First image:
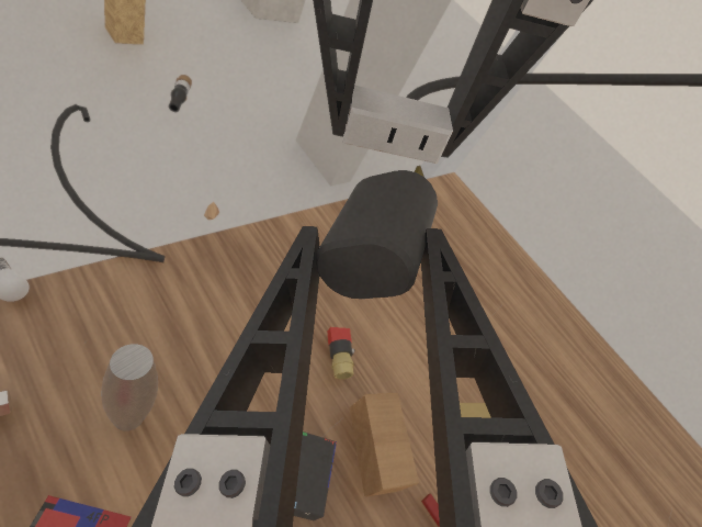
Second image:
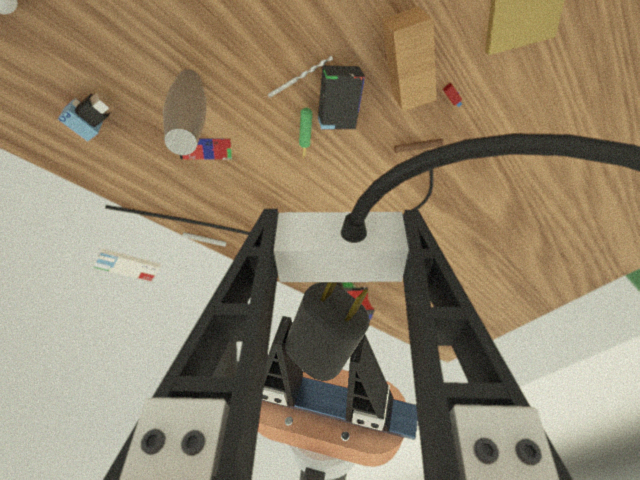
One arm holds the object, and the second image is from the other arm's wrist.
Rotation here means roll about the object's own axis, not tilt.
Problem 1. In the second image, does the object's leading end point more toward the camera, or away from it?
Toward
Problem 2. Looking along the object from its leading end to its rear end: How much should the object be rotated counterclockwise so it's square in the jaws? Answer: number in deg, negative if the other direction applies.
23
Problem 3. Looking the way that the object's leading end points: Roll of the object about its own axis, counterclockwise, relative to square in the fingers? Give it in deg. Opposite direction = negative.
23
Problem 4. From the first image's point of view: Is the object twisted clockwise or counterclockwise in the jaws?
Counterclockwise
